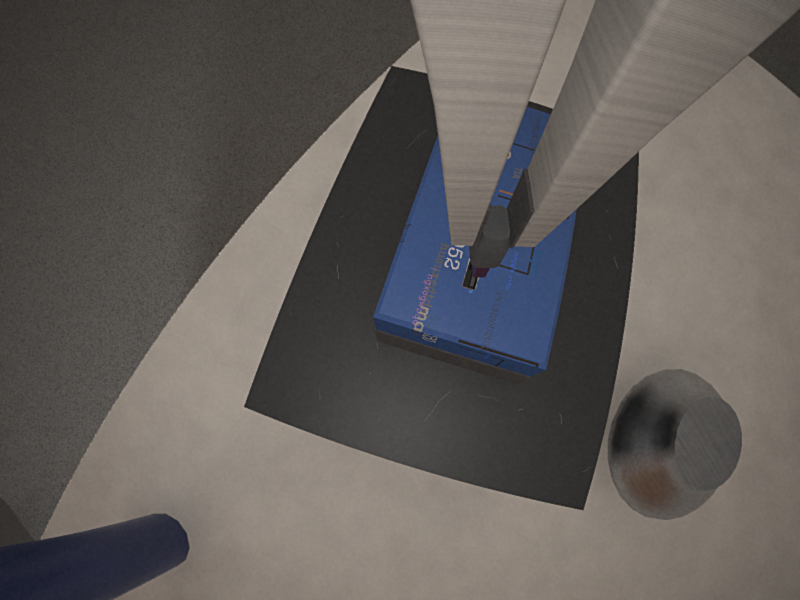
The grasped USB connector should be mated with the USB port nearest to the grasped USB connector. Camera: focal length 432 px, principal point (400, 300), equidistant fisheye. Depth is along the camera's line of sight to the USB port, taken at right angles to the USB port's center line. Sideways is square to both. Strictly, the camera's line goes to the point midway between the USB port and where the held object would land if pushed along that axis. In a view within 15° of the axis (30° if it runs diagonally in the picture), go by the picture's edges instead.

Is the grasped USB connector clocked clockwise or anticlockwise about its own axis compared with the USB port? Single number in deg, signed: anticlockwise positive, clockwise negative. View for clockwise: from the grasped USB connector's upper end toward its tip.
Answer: 18
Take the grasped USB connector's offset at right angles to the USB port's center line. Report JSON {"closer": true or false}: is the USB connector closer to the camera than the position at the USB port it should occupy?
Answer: {"closer": false}
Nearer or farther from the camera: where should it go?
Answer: nearer
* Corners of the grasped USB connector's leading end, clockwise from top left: (470, 246), (483, 246), (485, 277), (472, 277)
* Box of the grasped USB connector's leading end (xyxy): [470, 246, 485, 277]
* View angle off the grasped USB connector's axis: 24 deg
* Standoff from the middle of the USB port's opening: 9.4 mm
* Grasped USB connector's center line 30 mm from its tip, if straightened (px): (495, 223)
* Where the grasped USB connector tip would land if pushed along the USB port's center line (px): (473, 271)
